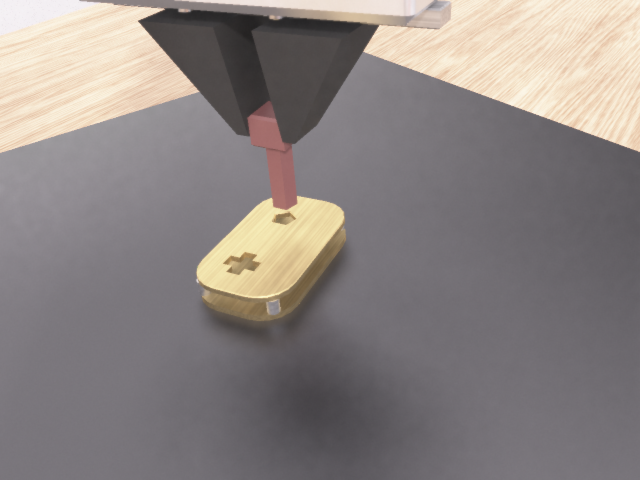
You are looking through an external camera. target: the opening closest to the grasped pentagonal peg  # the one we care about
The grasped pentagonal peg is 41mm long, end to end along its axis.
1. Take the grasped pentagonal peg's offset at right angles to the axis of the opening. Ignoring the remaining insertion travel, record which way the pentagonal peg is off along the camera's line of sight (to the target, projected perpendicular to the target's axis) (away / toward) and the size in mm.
Toward, 11.4 mm

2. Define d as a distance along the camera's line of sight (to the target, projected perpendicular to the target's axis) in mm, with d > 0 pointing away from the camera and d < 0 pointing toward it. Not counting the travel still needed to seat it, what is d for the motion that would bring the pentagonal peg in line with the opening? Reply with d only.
11.4

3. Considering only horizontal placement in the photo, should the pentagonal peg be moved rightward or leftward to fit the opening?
It should be moved leftward.

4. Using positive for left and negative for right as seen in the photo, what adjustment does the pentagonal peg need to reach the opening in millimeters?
+1.0 mm

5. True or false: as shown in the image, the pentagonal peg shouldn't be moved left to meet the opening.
False
